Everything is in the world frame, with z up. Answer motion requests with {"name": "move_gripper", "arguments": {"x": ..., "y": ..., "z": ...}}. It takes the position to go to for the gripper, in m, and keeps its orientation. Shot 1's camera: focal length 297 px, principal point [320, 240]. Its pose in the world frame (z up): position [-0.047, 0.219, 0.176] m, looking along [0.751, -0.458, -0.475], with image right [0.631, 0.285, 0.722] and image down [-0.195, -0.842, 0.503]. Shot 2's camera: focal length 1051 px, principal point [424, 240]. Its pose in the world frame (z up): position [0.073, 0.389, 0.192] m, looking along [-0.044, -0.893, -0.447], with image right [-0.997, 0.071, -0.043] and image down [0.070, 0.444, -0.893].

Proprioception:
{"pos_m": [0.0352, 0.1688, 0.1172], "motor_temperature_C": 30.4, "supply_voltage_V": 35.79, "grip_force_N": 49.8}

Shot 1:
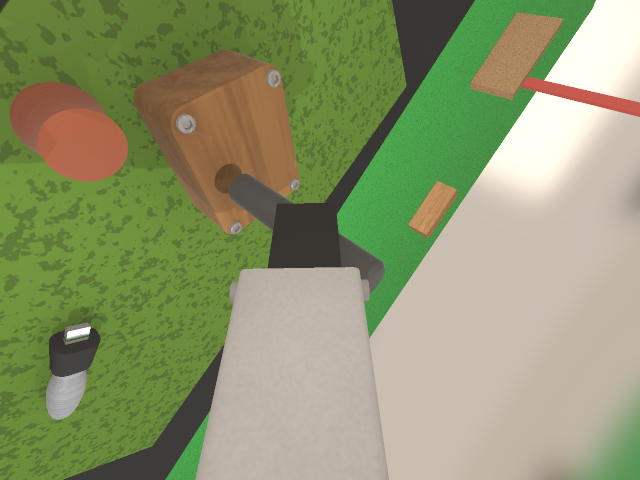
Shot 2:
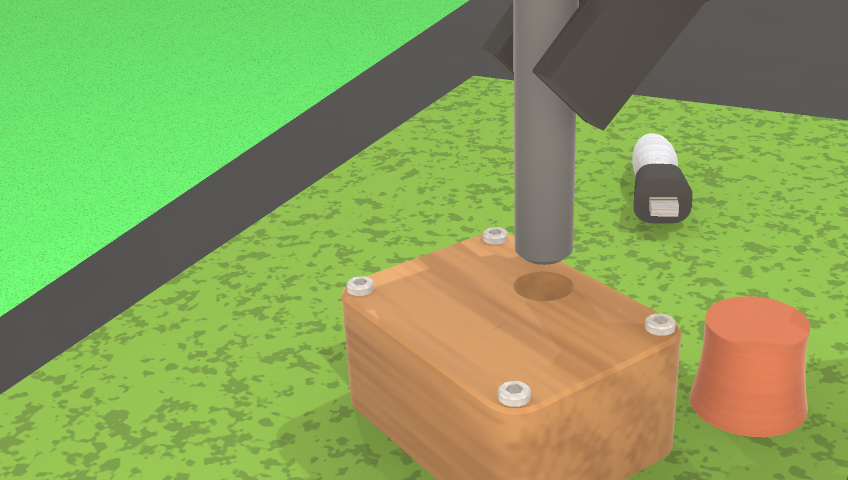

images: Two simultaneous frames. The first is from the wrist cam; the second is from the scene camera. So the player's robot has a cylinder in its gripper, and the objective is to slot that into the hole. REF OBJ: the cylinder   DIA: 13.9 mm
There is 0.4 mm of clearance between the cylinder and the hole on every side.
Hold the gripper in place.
{"name": "move_gripper", "arguments": {"x": 0.0352, "y": 0.1688, "z": 0.1172}}

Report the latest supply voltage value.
35.79 V
